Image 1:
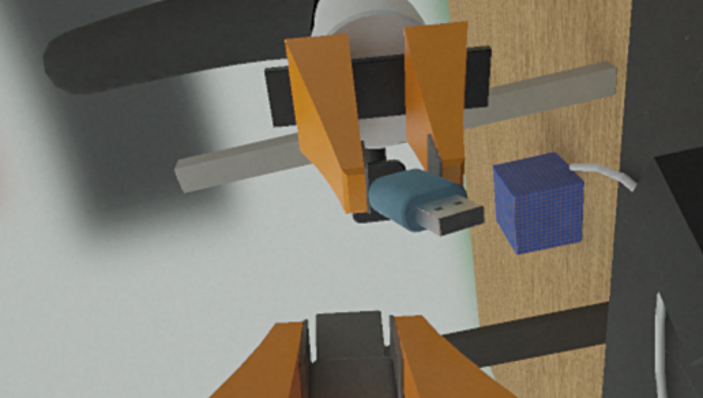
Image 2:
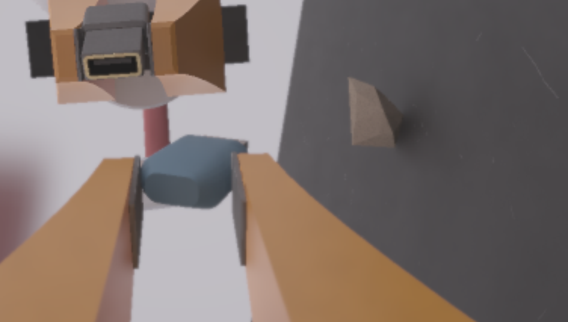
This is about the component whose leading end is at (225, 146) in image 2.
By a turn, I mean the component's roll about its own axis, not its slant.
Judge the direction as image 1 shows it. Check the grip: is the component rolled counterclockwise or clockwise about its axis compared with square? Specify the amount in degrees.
Counterclockwise, 4°

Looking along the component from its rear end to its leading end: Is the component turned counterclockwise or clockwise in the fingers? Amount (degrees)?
Clockwise, 4°
